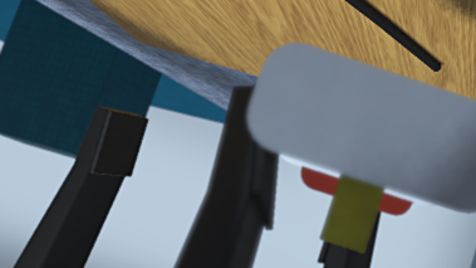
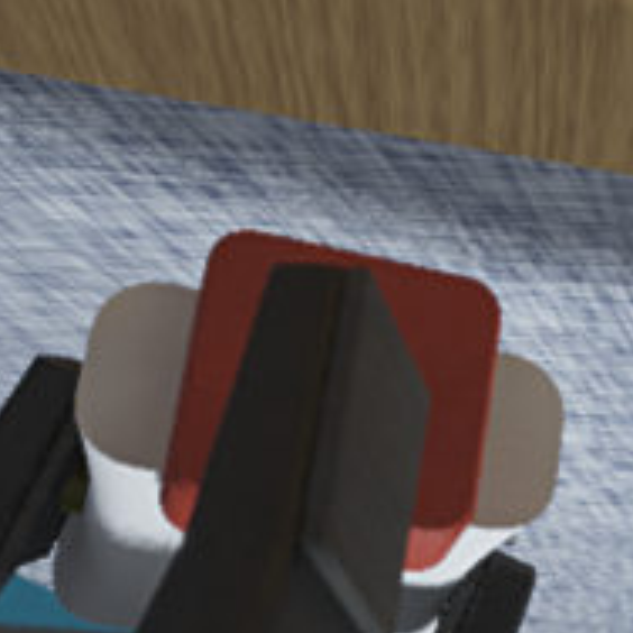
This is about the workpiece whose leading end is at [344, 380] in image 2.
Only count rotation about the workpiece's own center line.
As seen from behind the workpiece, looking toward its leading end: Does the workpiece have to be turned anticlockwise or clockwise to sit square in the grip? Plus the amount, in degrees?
17° anticlockwise
